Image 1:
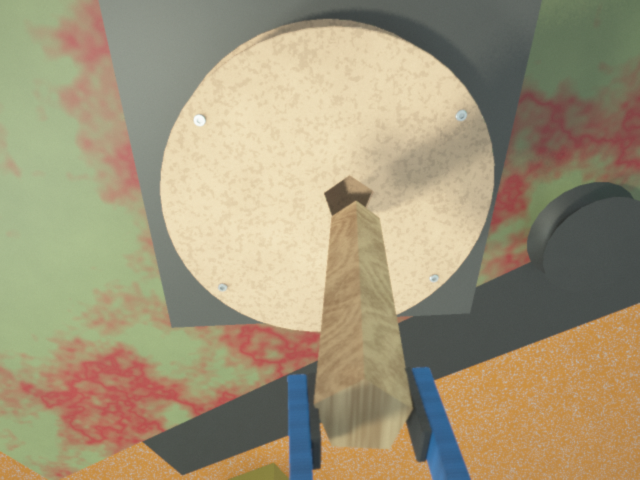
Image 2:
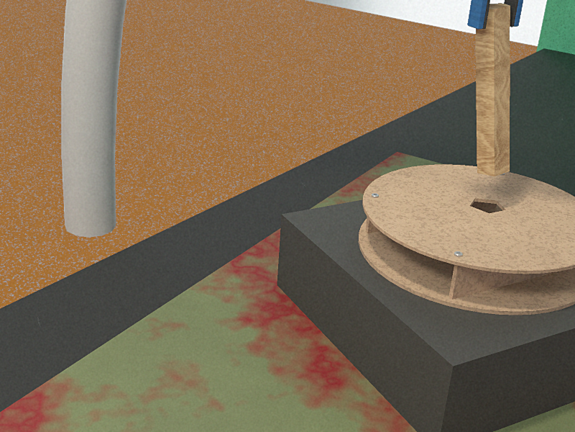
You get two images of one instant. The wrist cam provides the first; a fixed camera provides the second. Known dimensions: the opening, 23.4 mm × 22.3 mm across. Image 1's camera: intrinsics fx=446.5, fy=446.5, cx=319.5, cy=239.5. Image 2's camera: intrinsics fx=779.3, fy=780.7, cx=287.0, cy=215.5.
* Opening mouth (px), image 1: [348, 199]
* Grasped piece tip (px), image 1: [355, 224]
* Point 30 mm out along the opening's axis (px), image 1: [358, 232]
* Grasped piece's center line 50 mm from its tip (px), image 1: [357, 285]
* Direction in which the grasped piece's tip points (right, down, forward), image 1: [0.06, -0.42, 0.91]
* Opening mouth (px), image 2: [487, 205]
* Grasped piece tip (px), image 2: [492, 170]
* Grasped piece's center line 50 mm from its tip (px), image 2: [492, 94]
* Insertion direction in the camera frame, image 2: [-0.06, 0.90, 0.44]
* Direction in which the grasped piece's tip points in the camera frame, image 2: [0.11, 0.91, 0.40]
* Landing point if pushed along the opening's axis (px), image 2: [486, 205]
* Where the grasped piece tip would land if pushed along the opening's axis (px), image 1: [347, 198]

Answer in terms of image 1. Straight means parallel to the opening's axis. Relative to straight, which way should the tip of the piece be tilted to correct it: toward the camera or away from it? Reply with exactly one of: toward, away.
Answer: toward

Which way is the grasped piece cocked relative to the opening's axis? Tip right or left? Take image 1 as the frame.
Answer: Right

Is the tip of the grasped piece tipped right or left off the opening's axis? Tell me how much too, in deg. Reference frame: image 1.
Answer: Right, 5 deg
